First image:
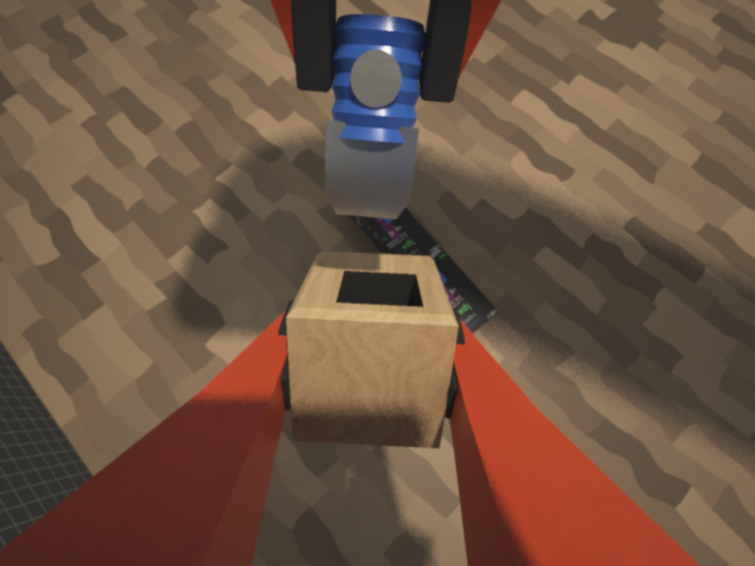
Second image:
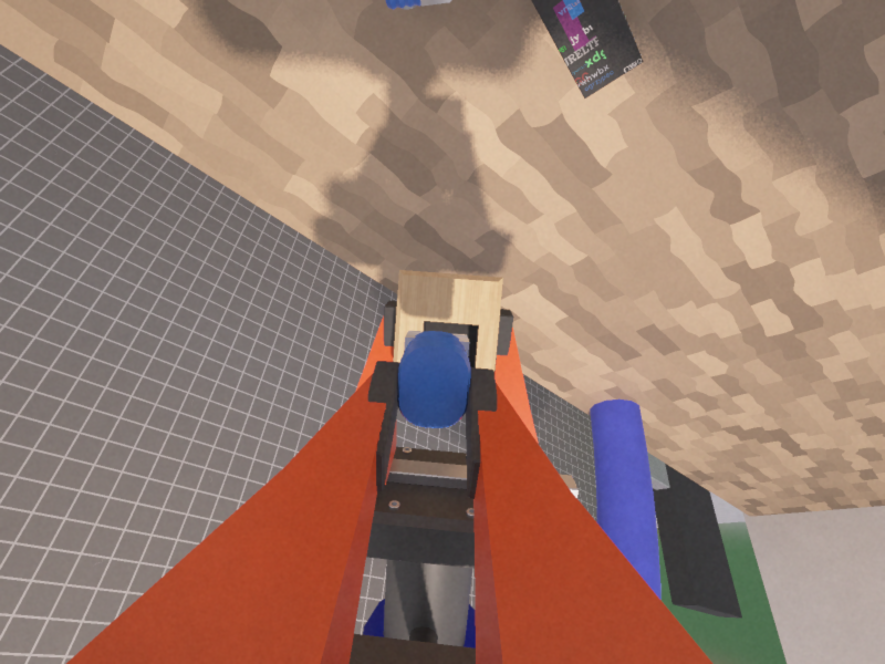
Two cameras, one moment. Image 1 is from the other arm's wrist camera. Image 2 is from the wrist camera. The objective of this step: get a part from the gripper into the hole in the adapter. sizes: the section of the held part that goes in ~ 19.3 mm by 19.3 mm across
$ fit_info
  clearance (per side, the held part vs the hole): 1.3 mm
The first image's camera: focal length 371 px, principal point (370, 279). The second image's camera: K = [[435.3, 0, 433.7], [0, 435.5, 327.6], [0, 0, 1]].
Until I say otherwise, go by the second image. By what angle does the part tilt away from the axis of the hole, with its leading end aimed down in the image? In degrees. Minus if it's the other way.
-2
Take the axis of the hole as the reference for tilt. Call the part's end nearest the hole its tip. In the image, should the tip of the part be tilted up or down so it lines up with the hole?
down
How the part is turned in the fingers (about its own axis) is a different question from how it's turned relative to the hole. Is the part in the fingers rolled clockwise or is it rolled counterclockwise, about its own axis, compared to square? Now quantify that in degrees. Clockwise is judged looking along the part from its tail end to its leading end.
0°
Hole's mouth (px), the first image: (379, 287)
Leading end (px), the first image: (367, 209)
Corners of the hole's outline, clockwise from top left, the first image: (344, 270), (416, 274), (423, 307), (335, 302)
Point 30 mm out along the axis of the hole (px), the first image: (386, 174)
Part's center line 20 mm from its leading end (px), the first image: (373, 124)
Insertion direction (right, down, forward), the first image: [-0.04, 0.92, 0.39]
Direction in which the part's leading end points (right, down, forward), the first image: [-0.08, 0.91, 0.41]
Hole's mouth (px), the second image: (449, 350)
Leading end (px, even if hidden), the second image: (435, 357)
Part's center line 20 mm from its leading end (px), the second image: (434, 371)
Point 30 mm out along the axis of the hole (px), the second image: (447, 364)
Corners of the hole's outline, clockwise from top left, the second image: (423, 320), (479, 325), (474, 379), (419, 375)
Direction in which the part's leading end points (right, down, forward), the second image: [0.02, -0.13, 0.99]
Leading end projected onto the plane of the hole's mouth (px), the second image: (438, 348)
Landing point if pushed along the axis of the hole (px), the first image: (364, 285)
